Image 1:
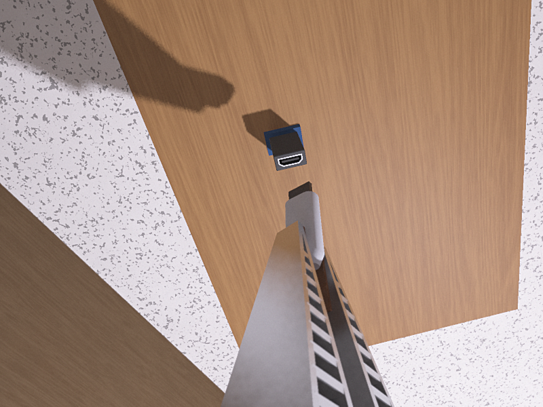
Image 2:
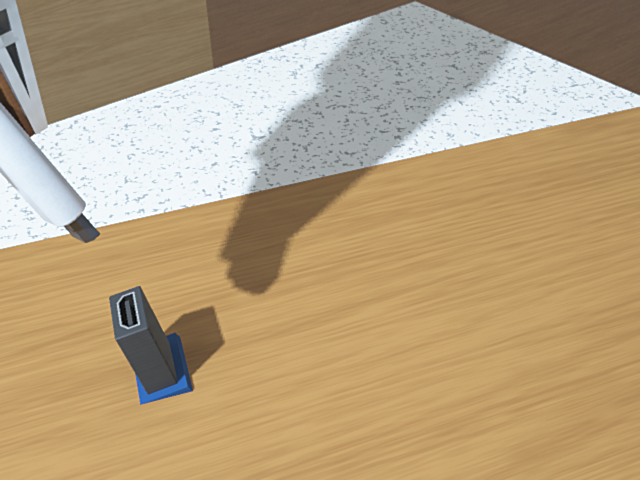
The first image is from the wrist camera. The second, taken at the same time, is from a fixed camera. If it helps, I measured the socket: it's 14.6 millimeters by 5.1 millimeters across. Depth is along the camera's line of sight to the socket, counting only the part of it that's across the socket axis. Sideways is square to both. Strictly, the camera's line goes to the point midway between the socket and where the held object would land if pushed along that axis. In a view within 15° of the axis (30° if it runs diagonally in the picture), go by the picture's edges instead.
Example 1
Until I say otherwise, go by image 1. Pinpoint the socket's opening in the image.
(290, 160)

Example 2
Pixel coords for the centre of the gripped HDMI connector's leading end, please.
(300, 188)

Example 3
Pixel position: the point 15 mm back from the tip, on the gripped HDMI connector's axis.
(302, 209)

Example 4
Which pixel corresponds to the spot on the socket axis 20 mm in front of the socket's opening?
(295, 176)

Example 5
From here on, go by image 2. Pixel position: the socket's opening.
(127, 311)

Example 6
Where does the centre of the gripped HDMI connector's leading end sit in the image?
(85, 235)

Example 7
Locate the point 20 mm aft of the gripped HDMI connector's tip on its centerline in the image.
(39, 183)

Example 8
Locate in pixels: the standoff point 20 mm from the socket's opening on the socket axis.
(104, 267)

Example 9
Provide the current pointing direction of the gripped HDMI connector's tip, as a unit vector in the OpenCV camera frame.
[0.44, 0.70, 0.55]

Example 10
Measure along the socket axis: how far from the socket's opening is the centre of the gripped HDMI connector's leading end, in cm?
3.4 cm

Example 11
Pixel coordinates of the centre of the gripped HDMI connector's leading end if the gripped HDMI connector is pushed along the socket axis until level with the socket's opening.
(127, 312)

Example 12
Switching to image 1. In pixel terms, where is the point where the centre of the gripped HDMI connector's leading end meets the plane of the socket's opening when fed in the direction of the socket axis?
(291, 160)

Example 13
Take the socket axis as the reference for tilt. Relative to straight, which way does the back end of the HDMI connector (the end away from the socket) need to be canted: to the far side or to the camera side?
Camera side

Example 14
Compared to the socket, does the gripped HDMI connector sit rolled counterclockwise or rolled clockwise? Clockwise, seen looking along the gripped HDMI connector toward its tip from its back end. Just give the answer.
counterclockwise

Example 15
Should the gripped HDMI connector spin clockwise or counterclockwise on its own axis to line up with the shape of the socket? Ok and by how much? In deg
28° clockwise

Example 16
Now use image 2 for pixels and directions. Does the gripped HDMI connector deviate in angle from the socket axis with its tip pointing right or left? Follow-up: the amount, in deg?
12° right

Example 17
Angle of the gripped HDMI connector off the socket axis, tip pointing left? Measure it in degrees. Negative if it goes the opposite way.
-12
